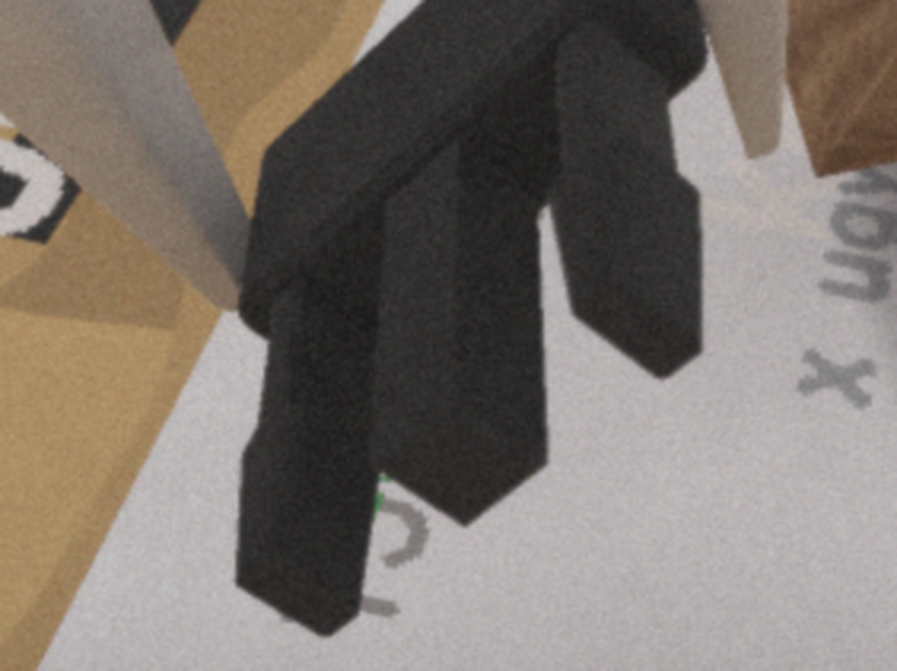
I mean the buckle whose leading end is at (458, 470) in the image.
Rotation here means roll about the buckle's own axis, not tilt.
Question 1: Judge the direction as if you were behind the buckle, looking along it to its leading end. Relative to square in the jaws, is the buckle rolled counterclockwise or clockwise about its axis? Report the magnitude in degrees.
27° clockwise
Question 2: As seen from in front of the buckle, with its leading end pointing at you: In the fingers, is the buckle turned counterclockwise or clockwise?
Counterclockwise
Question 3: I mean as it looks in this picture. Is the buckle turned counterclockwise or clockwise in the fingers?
Counterclockwise
